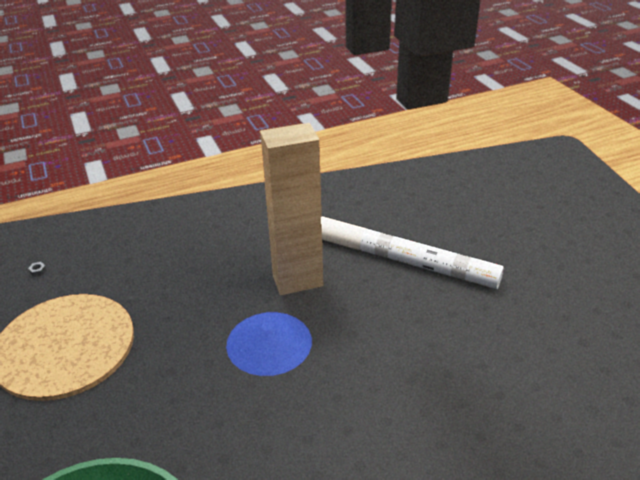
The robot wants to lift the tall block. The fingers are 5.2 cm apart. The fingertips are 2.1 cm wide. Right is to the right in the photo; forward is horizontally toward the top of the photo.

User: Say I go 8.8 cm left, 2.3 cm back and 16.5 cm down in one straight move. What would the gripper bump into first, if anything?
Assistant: The tall block
